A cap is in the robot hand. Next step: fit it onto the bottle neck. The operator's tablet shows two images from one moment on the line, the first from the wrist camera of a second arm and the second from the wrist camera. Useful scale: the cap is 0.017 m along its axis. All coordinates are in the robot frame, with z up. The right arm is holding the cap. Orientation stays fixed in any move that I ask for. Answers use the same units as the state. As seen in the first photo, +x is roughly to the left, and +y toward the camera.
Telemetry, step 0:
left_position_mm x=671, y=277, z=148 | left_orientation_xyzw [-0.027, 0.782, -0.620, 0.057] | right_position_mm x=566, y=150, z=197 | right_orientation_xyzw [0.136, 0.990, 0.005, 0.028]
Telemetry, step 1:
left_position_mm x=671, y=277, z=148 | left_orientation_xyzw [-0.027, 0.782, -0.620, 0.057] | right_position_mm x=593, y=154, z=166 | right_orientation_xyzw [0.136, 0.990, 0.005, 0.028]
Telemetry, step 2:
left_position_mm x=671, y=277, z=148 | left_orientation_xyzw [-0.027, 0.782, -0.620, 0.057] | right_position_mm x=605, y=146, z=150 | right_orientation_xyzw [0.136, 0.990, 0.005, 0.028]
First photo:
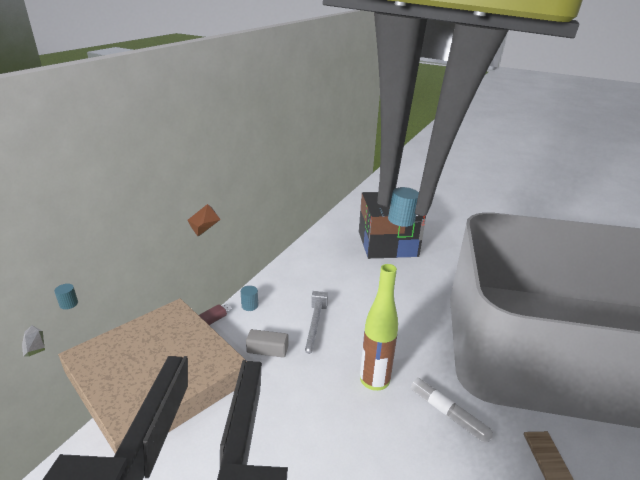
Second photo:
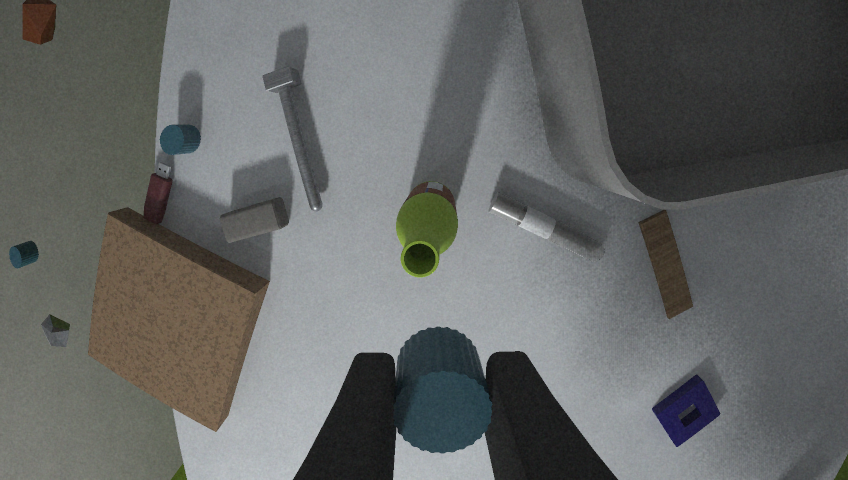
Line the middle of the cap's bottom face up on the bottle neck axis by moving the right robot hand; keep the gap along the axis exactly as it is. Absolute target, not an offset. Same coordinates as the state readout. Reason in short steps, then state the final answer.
Now at x=605, y=146, z=150
Move by x=3, y=-10, z=0
x: 605 + 3 = 608
y: 146 - 10 = 136
z: 150 + 0 = 150
Answer: x=608, y=136, z=150
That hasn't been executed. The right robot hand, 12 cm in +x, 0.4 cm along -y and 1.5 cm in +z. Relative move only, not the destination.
x=120, y=-4, z=15
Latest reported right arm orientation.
[0.136, 0.990, 0.005, 0.028]
